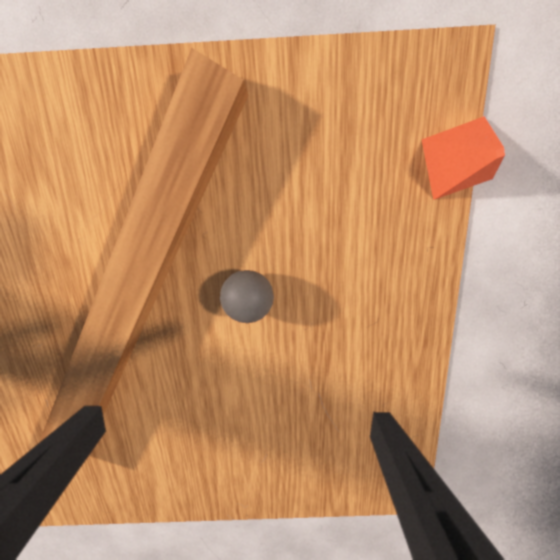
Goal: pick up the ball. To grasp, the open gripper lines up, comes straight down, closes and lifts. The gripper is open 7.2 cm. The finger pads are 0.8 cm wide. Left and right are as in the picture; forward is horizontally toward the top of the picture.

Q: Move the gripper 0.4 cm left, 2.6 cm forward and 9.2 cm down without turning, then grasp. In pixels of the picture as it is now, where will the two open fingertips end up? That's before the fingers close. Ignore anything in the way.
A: [185, 252] and [318, 255]

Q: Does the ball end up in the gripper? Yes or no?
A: No

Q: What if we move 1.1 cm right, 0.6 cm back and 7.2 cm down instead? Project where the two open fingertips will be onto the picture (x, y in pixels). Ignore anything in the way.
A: [208, 321] and [349, 325]

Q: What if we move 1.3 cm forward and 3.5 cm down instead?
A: [153, 318] and [348, 322]
